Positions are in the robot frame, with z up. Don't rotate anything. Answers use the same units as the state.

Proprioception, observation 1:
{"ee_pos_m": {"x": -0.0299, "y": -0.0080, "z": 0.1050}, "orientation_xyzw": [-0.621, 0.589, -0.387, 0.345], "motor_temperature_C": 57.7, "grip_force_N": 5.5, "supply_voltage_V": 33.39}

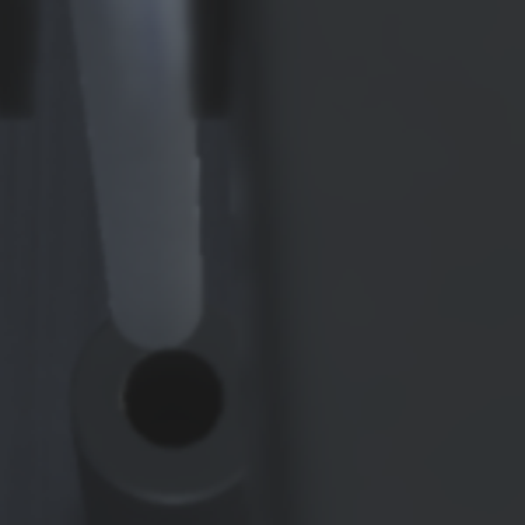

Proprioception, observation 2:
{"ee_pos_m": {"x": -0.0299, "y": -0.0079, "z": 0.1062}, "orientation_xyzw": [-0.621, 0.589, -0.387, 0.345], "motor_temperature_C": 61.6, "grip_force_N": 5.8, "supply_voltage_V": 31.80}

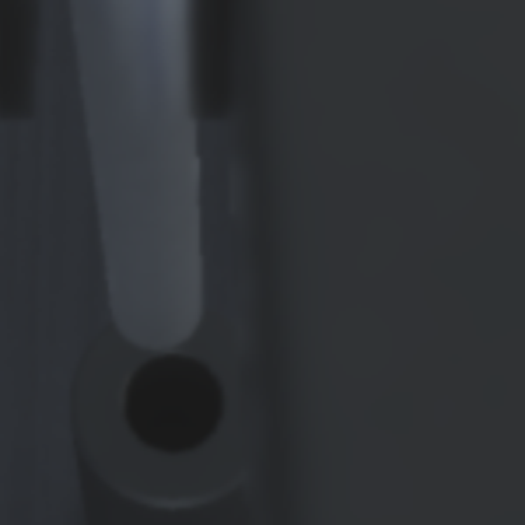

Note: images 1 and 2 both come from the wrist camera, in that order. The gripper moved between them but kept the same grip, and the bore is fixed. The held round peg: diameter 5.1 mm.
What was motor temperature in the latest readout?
61.6 C
